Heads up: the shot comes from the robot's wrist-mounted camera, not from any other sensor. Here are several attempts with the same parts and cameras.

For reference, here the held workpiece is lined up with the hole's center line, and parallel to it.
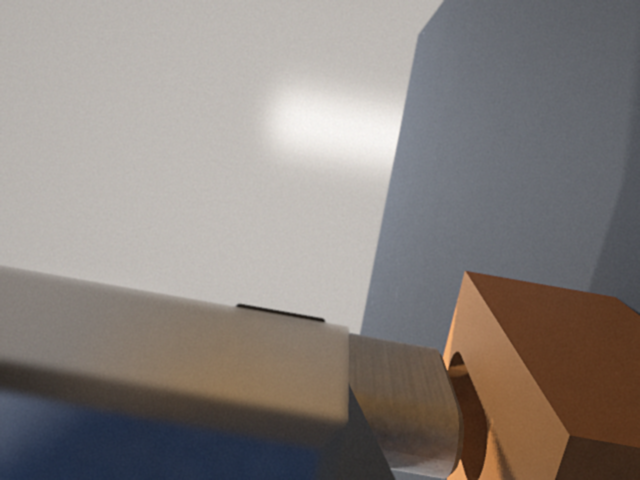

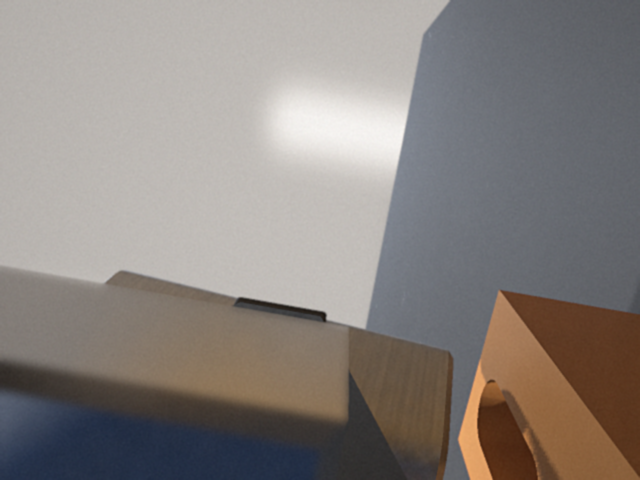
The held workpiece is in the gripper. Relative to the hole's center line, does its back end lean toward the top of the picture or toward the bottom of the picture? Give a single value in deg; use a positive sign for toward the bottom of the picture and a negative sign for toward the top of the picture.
-5
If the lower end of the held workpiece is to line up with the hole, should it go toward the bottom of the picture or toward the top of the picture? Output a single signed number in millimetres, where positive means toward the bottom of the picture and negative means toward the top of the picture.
3
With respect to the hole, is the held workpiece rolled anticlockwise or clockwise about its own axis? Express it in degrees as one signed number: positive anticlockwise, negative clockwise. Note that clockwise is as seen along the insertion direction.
-12
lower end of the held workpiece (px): [444, 420]
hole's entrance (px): [502, 448]
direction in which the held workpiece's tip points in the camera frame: [0.96, 0.21, -0.17]
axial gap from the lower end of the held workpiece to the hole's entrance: 9 mm

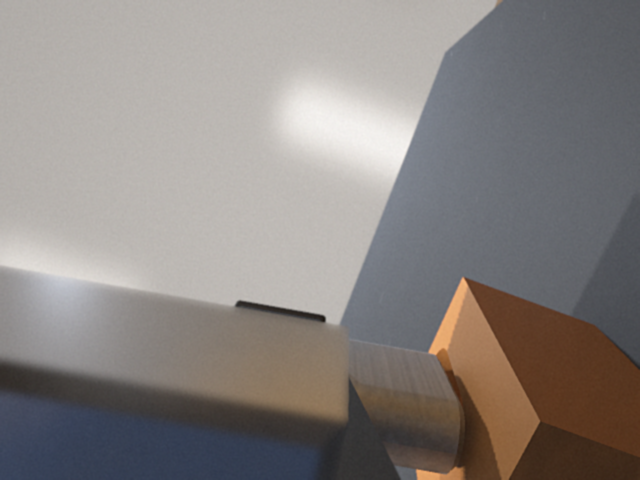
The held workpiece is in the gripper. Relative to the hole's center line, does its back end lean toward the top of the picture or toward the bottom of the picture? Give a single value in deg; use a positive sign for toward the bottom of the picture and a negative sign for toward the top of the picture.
10
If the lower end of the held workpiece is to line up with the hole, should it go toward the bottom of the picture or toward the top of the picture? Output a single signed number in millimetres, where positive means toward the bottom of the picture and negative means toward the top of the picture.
-1
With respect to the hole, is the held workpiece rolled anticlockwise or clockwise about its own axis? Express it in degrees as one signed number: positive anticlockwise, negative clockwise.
6
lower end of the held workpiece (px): [444, 408]
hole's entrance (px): [441, 400]
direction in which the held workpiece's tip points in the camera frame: [0.98, 0.17, -0.01]
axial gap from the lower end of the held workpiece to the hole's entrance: 2 mm

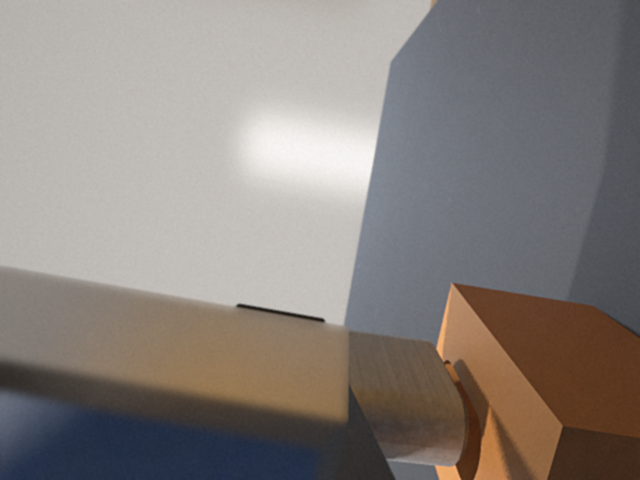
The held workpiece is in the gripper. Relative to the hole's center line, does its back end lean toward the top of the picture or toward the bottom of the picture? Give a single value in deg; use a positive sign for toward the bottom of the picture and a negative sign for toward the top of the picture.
2
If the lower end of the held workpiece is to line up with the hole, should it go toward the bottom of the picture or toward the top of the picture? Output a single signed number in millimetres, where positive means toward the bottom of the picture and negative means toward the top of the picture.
3
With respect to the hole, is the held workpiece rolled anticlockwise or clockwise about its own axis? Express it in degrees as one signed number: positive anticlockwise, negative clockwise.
-3
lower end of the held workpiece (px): [443, 397]
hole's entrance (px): [455, 415]
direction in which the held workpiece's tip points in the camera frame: [0.99, 0.15, 0.09]
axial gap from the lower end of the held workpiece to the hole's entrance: 3 mm

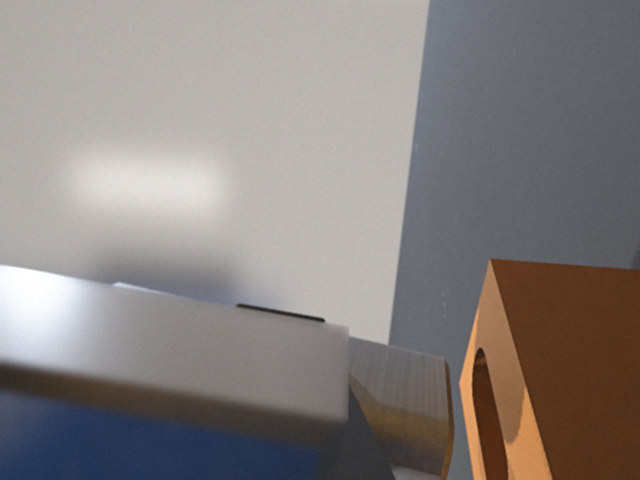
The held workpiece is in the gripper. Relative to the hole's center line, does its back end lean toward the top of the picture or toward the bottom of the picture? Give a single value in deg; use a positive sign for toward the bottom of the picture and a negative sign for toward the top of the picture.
-8
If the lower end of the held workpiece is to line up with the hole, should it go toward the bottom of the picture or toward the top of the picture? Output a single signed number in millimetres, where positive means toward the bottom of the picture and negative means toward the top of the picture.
0
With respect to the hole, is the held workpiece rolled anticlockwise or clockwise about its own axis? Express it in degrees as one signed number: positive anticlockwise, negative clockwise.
18
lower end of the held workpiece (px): [444, 419]
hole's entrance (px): [487, 423]
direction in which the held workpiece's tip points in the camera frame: [0.97, 0.20, -0.14]
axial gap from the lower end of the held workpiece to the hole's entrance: 7 mm

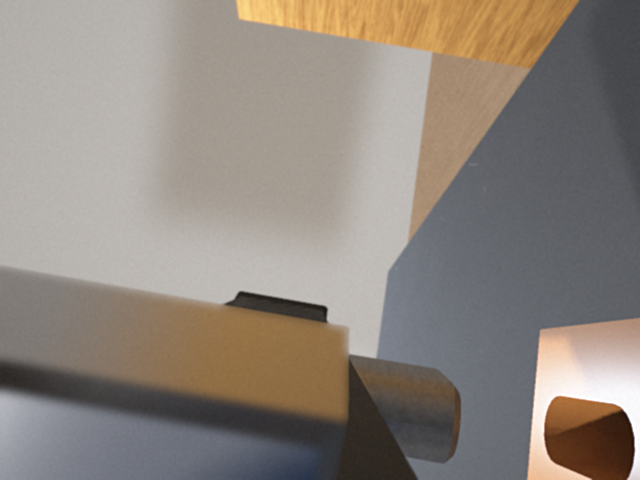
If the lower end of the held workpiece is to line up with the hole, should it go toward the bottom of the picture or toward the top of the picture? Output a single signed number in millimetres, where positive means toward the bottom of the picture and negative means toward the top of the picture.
0
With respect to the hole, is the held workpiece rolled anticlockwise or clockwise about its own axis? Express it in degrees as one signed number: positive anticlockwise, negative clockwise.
-6
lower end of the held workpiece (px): [445, 411]
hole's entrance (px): [582, 436]
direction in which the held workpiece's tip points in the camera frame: [0.98, 0.15, -0.10]
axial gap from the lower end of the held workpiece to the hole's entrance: 25 mm

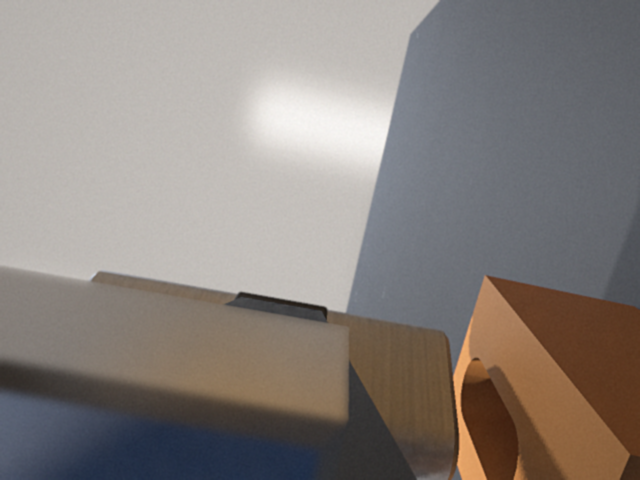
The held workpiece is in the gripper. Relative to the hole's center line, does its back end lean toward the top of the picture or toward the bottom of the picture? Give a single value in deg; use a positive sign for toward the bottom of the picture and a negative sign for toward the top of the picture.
1
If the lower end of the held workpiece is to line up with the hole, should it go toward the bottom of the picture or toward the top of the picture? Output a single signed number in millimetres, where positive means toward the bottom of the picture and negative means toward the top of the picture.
2
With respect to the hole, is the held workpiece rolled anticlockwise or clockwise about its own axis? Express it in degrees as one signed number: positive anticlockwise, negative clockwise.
-21
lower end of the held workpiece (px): [446, 402]
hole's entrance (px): [485, 418]
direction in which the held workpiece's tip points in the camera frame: [0.98, 0.17, -0.01]
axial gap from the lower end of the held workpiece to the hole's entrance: 7 mm
